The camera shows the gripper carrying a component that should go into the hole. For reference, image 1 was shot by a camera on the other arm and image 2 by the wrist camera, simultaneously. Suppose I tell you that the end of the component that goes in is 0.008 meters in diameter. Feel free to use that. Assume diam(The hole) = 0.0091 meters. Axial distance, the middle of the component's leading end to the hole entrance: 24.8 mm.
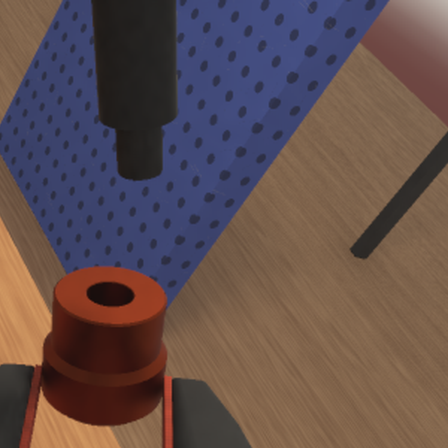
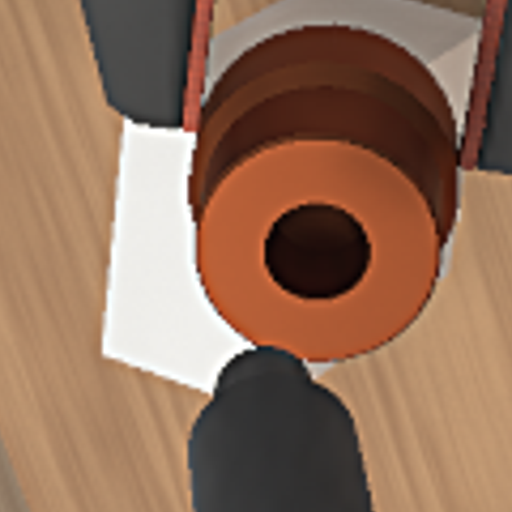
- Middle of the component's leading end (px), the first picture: [140, 171]
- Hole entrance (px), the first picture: [110, 293]
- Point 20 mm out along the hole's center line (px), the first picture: [119, 196]
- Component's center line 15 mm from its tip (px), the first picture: [137, 86]
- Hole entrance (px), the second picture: [317, 252]
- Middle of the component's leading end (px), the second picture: [263, 388]
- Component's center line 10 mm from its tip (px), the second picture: [273, 449]
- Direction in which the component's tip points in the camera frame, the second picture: [-0.05, -0.57, 0.82]
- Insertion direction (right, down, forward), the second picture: [0.08, -0.57, 0.82]
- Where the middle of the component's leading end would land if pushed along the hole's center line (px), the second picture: [279, 255]
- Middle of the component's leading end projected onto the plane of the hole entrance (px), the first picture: [127, 293]
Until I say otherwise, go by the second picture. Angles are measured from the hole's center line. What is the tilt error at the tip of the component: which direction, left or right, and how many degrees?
Left, 7.7°
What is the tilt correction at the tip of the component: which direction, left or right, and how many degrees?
Right, 7.7°
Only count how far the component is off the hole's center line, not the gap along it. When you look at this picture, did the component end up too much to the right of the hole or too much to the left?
left
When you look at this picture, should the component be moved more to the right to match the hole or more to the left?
right
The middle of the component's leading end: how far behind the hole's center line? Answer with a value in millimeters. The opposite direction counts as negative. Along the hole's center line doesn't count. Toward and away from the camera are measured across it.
0.6
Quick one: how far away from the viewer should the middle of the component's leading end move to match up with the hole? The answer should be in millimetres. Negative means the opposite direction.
-0.6
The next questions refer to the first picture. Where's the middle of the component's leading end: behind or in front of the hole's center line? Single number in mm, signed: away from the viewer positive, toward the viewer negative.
0.8
